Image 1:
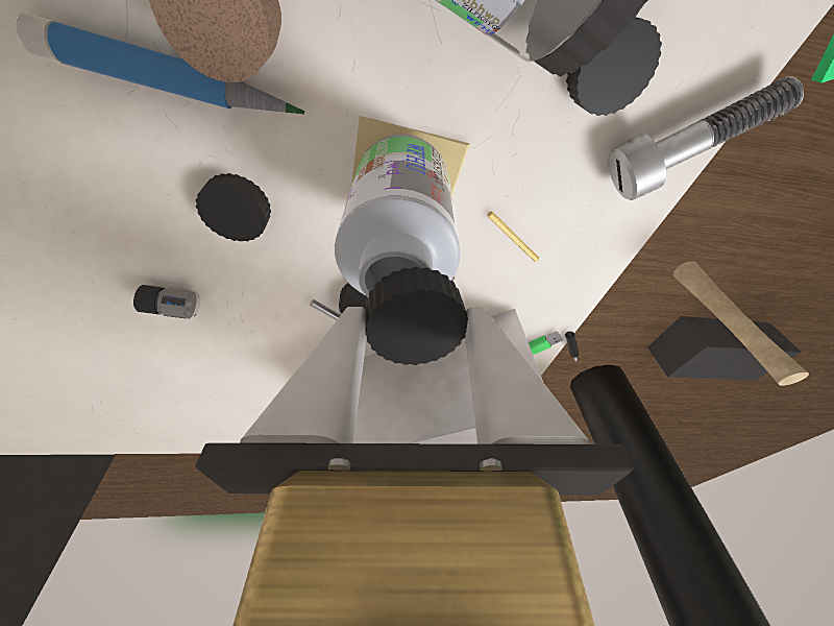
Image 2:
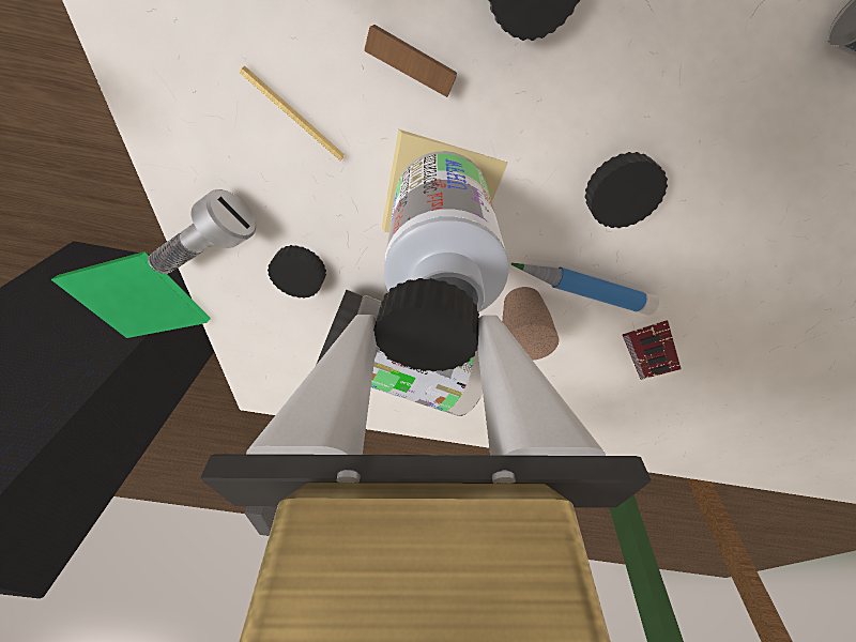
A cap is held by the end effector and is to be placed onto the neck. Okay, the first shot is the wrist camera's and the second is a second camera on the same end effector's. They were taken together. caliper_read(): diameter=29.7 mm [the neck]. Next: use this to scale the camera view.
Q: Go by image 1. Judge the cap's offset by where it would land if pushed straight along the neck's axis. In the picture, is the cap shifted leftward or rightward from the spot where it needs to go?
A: It's shifted rightward.
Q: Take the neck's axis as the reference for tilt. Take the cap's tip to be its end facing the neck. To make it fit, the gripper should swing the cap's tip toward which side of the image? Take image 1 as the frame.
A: Right
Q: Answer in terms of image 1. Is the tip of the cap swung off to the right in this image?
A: No.
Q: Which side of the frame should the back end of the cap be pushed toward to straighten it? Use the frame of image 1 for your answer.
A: Left
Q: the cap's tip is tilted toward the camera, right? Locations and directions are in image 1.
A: no
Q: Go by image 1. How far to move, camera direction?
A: 3 mm toward the camera.
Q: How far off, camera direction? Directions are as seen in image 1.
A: 3 mm too far from the camera.
